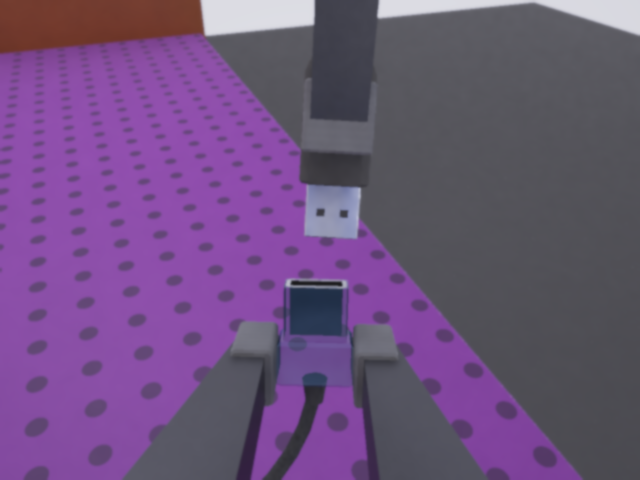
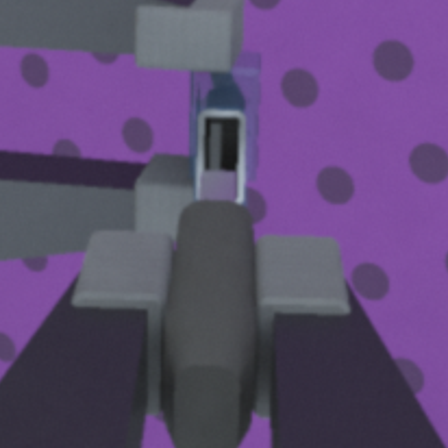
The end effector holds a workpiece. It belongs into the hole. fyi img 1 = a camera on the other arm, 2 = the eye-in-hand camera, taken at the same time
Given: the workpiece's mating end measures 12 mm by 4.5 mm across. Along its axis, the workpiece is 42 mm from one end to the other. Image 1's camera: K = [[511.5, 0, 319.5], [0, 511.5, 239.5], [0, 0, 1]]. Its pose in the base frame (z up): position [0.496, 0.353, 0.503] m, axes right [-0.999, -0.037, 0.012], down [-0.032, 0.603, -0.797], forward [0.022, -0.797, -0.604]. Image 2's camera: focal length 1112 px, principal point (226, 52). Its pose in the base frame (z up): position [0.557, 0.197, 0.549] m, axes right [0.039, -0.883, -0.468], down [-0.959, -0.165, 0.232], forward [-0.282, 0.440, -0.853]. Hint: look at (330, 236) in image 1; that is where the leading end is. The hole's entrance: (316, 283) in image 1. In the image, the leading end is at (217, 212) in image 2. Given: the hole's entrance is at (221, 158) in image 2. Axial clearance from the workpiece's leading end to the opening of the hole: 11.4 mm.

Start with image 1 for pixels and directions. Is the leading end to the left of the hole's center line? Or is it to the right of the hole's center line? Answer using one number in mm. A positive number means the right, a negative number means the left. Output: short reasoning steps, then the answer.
Leading end at (330, 236), hole at (316, 283)
Gap along the axis ≈ 11.4 mm
Pushed straight in, it lands at (329, 283)
Its miss has a component of 12.9 px to the right
Scale that way ≈ 4.24 px/mm
Offset = 12.9 / 4.24 = 3.0 mm
Final answer: 3.0

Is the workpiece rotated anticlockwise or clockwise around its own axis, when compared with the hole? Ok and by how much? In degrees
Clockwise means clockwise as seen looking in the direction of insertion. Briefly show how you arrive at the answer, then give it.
Across its leading end, its midline runs from (304, 234) to (356, 237)
Matched to the hole, that would run from (304, 234) to (356, 237)
So it's rolled about 0°
Final answer: 0 degrees

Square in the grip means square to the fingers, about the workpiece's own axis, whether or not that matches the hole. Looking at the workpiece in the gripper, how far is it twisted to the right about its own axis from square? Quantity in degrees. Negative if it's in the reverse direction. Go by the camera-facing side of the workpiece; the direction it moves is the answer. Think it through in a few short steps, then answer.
Across its leading end, its midline runs from (304, 234) to (356, 237)
Square in the fingers, that would run from (304, 234) to (356, 237)
So it's rolled about 0°
Final answer: 0

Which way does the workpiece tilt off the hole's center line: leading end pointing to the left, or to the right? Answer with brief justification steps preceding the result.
Leading end at (330, 236)
10 mm back along its center line: (333, 193)
If it were straight, that would be at (331, 193)
The difference has a component of 1.7 px to the right
At about 4.38 px/mm, that's 1.7 / 4.38 = 0.4 mm
Its rear end leans asin(0.4 / 10) = 2° that way, so its leading end points to the left
Final answer: Left
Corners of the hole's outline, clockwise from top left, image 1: (291, 280), (342, 281), (343, 287), (289, 285)
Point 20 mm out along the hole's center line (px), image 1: (318, 199)
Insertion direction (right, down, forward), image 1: [-0.02, 0.98, 0.19]
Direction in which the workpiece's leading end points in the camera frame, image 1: [-0.06, 0.98, 0.18]
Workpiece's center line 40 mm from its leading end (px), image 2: (207, 401)
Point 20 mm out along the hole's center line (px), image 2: (215, 218)
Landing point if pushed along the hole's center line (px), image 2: (220, 179)
